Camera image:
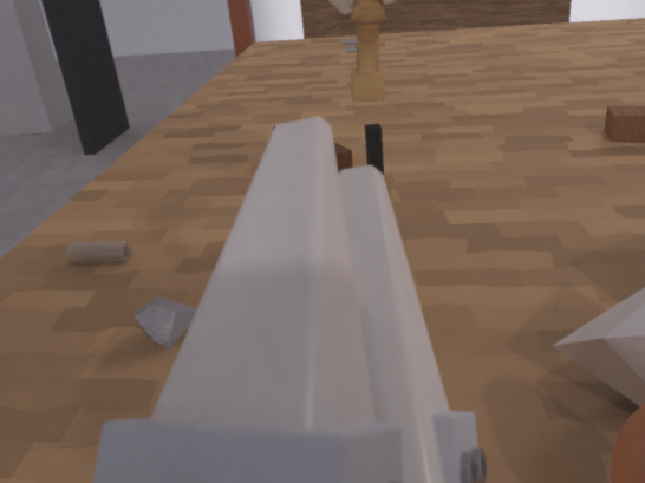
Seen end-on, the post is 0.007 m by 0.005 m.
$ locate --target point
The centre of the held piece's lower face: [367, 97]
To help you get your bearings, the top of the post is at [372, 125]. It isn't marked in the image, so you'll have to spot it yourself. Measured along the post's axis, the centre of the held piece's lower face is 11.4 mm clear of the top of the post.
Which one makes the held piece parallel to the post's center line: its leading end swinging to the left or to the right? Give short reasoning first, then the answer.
Leading end at [367, 97]
30 mm back along its center line: [367, 28]
If it were straight, that would be at [363, 28]
The difference has a component of 4.6 px to the right
At about 2.41 px/mm, that's 4.6 / 2.41 = 1.9 mm
Its upper end leans asin(1.9 / 30) = 4° that way, so its leading end points to the left
So: Right
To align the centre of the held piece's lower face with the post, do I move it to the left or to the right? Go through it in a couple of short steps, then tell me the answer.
Leading end at [367, 97], post at [372, 125]
Gap along the axis ≈ 11.4 mm
Pushed straight on, it lands at [368, 122]
Its miss has a component of 4.0 px to the left
Scale that way ≈ 2.27 px/mm
Offset = 4.0 / 2.27 = 1.8 mm
So: Right
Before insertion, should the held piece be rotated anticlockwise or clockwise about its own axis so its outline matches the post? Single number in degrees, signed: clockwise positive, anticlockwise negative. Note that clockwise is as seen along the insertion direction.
-1
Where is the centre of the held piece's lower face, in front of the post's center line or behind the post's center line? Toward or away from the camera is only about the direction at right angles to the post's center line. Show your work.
Leading end at [367, 97], post at [372, 125]
Gap along the axis ≈ 11.4 mm
Pushed straight on, it lands at [368, 122]
Its miss has a component of 3.1 px away from the viewer
Scale that way ≈ 0.76 px/mm
Offset = 3.1 / 0.76 = 4.1 mm
So: Behind
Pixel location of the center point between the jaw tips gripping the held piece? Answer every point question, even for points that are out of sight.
[369, 3]
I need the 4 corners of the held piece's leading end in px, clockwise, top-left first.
[350, 94], [381, 93], [384, 101], [352, 102]
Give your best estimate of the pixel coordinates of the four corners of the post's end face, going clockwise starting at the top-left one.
[366, 124], [378, 123], [379, 126], [367, 127]
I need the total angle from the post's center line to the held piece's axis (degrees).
4
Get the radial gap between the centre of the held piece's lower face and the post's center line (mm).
4.4
